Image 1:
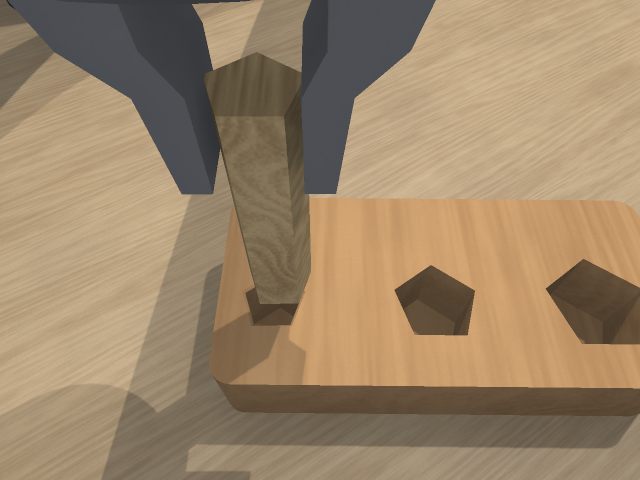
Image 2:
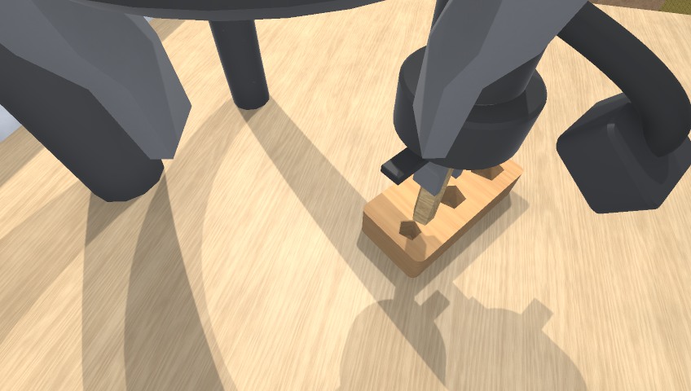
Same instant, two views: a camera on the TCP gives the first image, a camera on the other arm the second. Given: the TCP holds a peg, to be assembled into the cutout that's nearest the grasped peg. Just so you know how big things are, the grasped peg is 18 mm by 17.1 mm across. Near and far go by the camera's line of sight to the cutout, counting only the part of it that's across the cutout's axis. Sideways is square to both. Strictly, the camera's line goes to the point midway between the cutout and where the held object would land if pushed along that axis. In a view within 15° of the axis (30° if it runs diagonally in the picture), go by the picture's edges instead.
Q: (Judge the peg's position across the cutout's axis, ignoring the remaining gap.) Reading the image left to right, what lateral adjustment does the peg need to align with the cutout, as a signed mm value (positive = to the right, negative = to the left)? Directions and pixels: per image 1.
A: -3.3 mm

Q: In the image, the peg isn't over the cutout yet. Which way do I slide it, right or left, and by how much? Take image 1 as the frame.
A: Left, 3.3 mm

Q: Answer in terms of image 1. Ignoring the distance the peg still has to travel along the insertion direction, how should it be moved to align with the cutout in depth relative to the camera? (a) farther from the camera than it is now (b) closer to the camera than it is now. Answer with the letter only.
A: a

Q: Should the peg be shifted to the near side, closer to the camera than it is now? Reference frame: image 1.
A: No
